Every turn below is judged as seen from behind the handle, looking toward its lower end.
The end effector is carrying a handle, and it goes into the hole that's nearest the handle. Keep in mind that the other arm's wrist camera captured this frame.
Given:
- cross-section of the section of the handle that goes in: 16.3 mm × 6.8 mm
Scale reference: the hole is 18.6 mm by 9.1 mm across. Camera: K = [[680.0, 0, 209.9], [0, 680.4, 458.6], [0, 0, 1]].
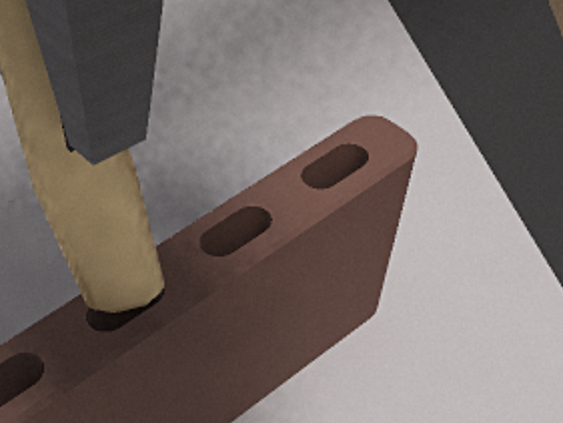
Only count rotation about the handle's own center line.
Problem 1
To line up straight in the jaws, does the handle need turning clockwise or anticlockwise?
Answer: anticlockwise
